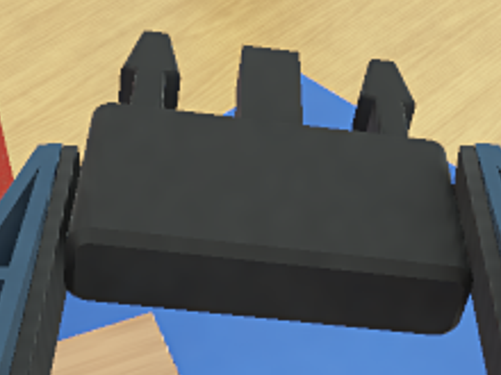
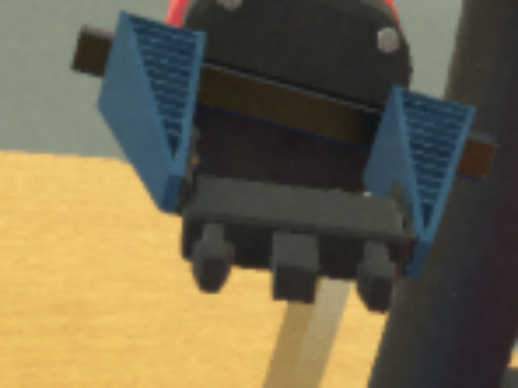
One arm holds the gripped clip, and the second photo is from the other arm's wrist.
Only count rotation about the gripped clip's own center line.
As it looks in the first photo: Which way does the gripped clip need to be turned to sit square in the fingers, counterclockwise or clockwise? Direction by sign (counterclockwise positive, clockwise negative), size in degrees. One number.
+8
